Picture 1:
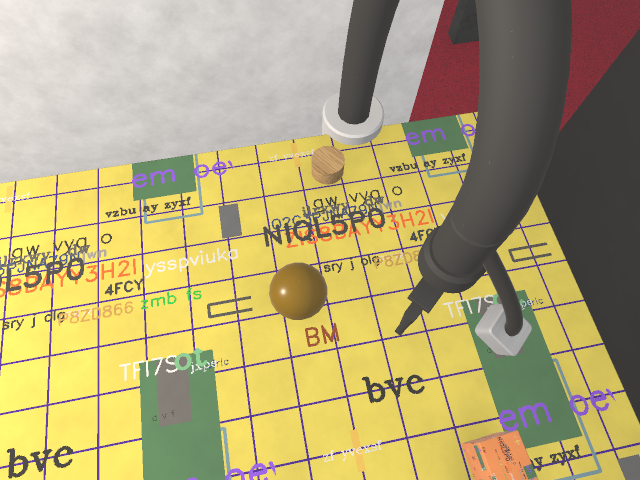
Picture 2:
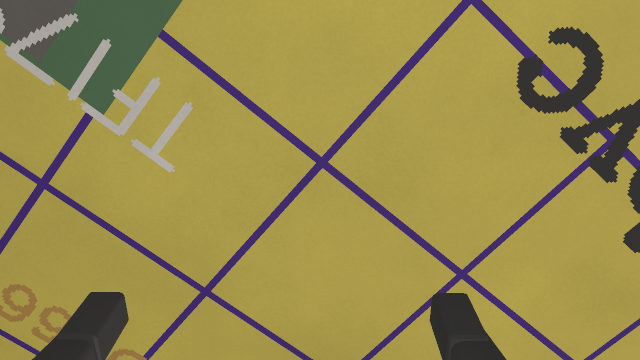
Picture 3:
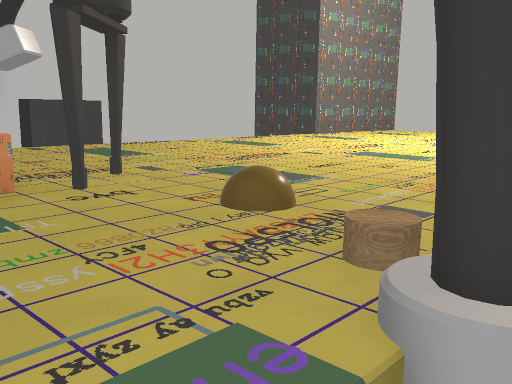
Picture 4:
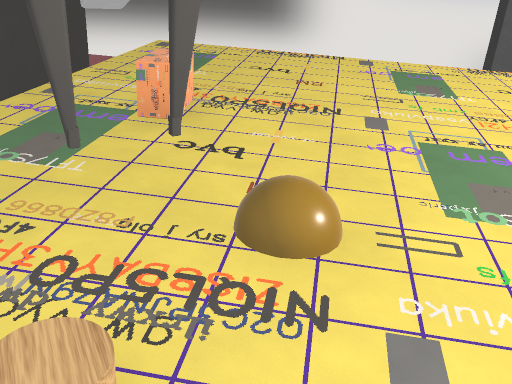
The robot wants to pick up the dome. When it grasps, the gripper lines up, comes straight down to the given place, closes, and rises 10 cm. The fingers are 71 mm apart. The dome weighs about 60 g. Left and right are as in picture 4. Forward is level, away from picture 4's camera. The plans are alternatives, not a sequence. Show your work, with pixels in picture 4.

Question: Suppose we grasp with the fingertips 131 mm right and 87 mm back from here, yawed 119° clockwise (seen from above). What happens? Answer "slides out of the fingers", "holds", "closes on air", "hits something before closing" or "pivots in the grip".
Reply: Open fingertips: (299, 175) and (312, 225)
Their height above the table: 30 mm
Way in: clear.
The fingers overlap it by 6 mm from their tips.
They meet a corner or a slope.
That's too steep for friction to hold.
Answer: slides out of the fingers

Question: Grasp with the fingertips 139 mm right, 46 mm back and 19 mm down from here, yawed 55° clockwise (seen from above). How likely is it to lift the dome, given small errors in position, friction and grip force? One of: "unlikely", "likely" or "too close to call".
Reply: Open fingertips: (263, 186) and (356, 209)
Their height above the table: 11 mm
Way in: clear.
The fingers overlap it by 10 mm from their tips.
They meet a corner or a slope.
That's too steep for friction to hold.
Answer: unlikely
